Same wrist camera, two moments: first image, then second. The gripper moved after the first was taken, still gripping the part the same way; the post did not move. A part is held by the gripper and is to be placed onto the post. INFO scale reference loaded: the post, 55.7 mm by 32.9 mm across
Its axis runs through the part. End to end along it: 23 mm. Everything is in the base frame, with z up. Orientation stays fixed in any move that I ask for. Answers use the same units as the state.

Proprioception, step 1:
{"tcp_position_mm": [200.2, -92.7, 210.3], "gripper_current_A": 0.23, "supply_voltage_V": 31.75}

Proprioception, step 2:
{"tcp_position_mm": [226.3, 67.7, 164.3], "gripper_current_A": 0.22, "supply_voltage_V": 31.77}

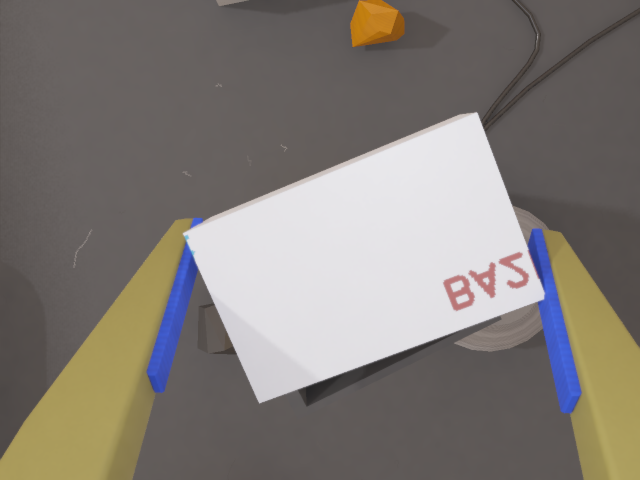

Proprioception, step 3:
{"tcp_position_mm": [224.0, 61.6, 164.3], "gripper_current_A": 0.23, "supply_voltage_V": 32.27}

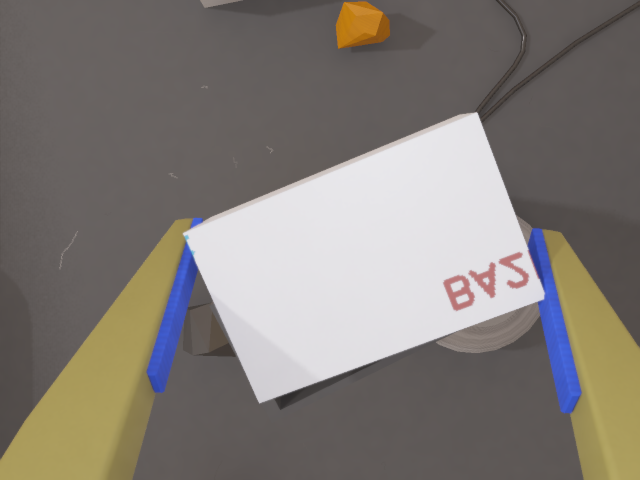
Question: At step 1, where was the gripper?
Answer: [200.2, -92.7, 210.3]
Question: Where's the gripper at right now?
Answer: [224.0, 61.6, 164.3]
